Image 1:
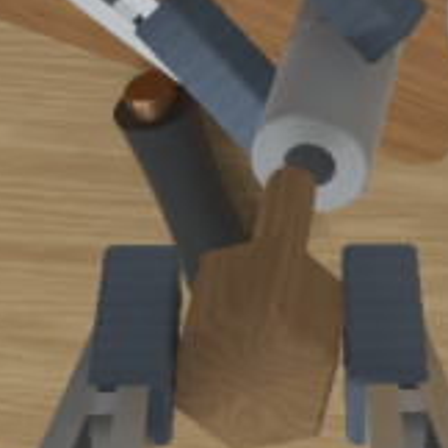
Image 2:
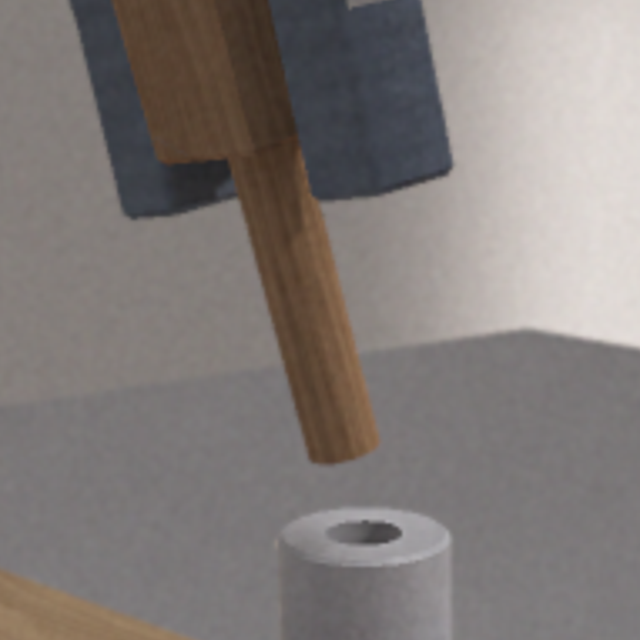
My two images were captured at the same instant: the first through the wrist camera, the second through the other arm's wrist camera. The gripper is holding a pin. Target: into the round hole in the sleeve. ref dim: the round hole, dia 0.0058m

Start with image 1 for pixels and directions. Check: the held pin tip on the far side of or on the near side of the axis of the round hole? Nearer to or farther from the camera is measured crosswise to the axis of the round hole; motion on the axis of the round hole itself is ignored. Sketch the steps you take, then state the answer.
Image 1: tip at (291, 189), round hole at (309, 165)
Image 2: tip at (344, 449), round hole at (363, 532)
Let g be the gap along the axis, d the offset away from image 1's camera, and s the offset to the right in image 1
s ≈ -1.2 mm
In image 1 it looks 2.9 mm out along the axis: 0.64 g + 0.77 d = 2.9
In image 2 it looks 6.1 mm out along the axis: 0.95 g + 0.14 d + 0.28 s = 6.1
Solving: g = 7.1 mm, d = -2.1 mm
Answer: Near side
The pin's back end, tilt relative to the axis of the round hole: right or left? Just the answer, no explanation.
Right
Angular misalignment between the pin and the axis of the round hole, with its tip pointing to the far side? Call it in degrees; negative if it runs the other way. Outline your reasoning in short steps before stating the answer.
If it were straight, the pin would be seen about 40° from end-on
It's seen about 27° from end-on
Its back end leans 40 - 27 = 13° to the near side, so its tip points to the far side
Answer: 13
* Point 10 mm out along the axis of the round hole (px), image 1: (292, 225)
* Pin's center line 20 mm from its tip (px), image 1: (271, 284)
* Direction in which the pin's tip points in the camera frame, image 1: [0.08, -0.49, 0.87]
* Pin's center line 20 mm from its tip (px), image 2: (274, 183)
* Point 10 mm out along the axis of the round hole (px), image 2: (362, 402)
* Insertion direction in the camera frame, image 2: [0.00, 0.92, 0.39]
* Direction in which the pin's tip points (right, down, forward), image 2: [0.23, 0.87, 0.45]
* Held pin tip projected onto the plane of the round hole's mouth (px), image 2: (345, 541)
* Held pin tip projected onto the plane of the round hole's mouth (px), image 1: (303, 147)
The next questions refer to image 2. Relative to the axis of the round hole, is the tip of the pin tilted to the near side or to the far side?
Far side
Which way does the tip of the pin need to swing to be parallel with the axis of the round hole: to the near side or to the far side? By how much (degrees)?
4 degrees to the near side
